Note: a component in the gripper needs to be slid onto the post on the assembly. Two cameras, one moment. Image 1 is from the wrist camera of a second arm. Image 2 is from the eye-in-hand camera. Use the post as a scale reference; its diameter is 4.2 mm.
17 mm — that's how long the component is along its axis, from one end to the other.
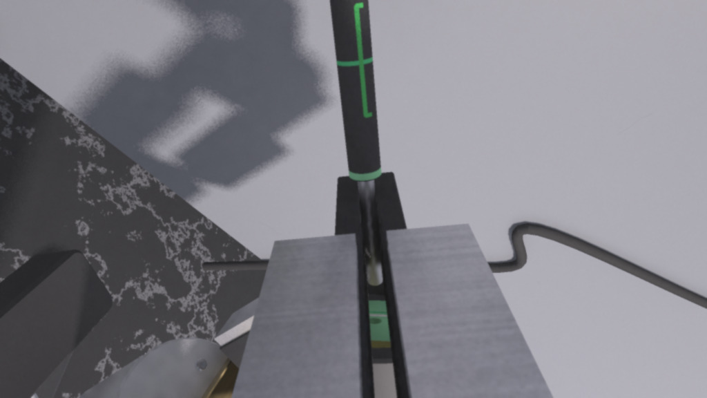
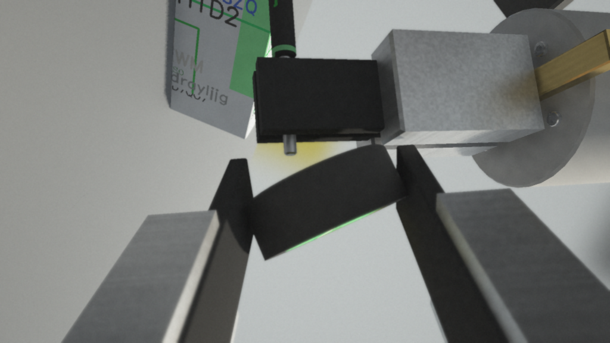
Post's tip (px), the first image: (375, 282)
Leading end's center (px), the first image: (374, 320)
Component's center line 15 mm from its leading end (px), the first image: (373, 371)
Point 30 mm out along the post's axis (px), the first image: (382, 359)
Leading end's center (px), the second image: (314, 178)
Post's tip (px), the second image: (290, 155)
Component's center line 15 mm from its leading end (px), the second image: (333, 222)
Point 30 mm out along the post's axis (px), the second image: (296, 250)
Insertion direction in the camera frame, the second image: [-0.07, -0.99, 0.16]
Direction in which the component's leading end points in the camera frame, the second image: [-0.41, -0.90, 0.16]
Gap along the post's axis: 8.2 mm
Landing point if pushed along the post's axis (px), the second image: (312, 153)
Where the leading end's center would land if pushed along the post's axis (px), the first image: (371, 297)
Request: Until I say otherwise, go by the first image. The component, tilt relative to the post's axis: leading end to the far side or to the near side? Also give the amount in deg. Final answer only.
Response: Far side, 19°
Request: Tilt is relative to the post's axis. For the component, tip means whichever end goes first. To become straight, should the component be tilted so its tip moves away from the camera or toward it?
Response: It should be tilted so its tip moves toward the camera.
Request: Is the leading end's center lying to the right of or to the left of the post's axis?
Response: Left
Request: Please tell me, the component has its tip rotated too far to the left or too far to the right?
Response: Too far to the right.
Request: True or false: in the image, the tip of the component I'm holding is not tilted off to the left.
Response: True
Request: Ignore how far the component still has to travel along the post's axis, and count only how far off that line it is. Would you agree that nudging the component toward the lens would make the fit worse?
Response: Yes
